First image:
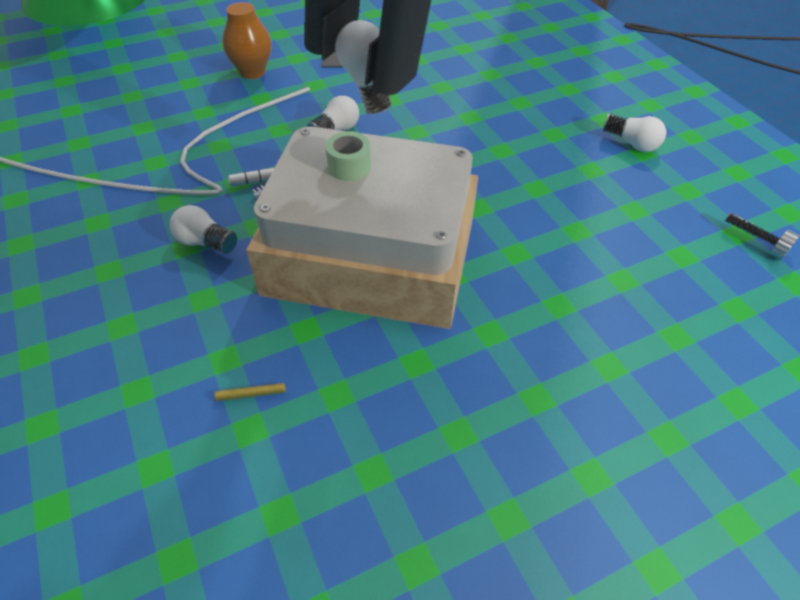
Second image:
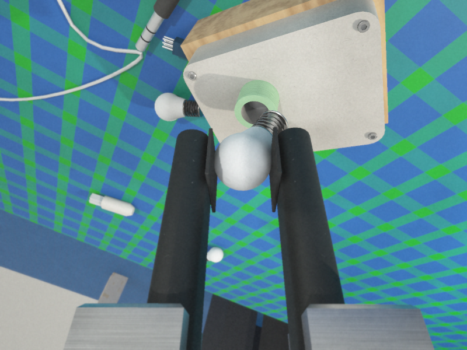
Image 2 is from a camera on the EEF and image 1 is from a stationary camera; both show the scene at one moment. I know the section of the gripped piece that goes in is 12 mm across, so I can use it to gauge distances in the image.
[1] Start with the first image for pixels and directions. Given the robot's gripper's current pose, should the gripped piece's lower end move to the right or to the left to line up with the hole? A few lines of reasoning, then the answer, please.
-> Leading end at (378, 108), hole at (347, 144)
Gap along the axis ≈ 16.5 mm
Pushed straight in, it lands at (379, 141)
Its miss has a component of 31.8 px to the right
Scale that way ≈ 2.3 px/mm
Offset = 31.8 / 2.3 = 13.8 mm
=> left

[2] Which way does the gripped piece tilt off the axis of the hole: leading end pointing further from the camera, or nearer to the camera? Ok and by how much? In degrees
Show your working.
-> If it were straight, the gripped piece would be seen about 57° from end-on
It's seen about 71° from end-on
Its rear end leans 71 - 57 = 14° further from the camera, so its leading end points nearer to the camera
=> nearer, 14°

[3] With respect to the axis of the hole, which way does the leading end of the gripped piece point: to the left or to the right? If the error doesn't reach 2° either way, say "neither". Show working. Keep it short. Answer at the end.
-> Leading end at (378, 108)
30 mm back along its center line: (357, 34)
If it were straight, that would be at (377, 38)
The difference has a component of 19.8 px to the left
At about 2.63 px/mm, that's 19.8 / 2.63 = 7.5 mm
Its rear end leans asin(7.5 / 30) = 14° that way, so its leading end points to the right
=> right
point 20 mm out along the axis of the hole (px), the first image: (344, 104)
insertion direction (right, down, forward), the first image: [-0.01, 0.63, 0.78]
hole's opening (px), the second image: (255, 113)
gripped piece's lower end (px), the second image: (274, 122)
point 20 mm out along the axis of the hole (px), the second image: (247, 143)
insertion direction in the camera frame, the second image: [0.21, -0.75, 0.63]
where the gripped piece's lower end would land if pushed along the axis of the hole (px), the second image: (279, 98)

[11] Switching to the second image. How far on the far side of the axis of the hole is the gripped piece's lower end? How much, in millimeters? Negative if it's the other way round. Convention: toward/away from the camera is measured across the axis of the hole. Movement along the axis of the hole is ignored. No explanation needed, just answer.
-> -10.6

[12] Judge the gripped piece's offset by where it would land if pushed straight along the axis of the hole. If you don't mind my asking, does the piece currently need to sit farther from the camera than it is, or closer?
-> farther
